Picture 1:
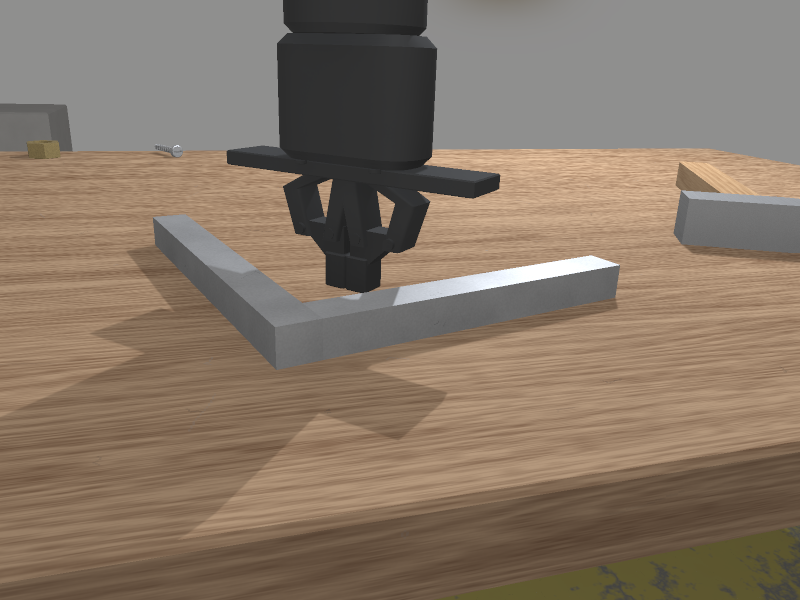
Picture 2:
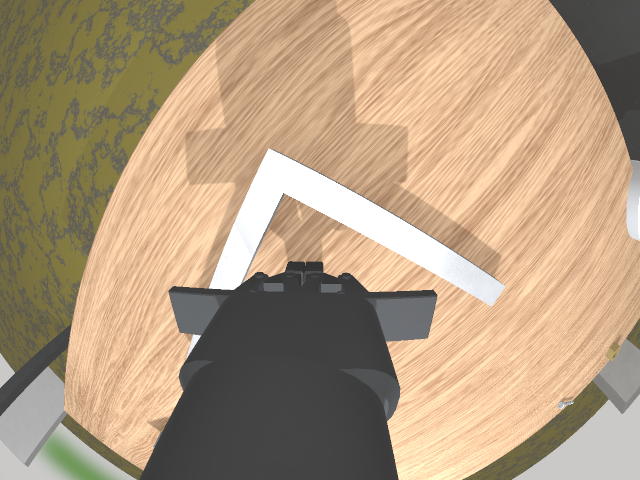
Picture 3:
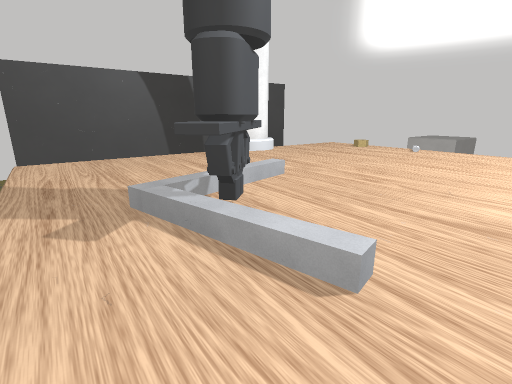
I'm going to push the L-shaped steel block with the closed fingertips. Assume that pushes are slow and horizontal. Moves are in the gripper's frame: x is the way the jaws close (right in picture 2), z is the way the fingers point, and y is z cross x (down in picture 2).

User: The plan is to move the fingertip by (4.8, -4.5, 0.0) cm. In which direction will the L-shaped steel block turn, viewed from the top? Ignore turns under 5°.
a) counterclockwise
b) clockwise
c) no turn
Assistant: c

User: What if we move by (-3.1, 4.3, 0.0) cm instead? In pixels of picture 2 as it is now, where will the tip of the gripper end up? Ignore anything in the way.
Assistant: (259, 330)

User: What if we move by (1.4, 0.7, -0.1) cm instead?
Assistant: (329, 284)

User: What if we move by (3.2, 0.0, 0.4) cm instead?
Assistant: (360, 268)
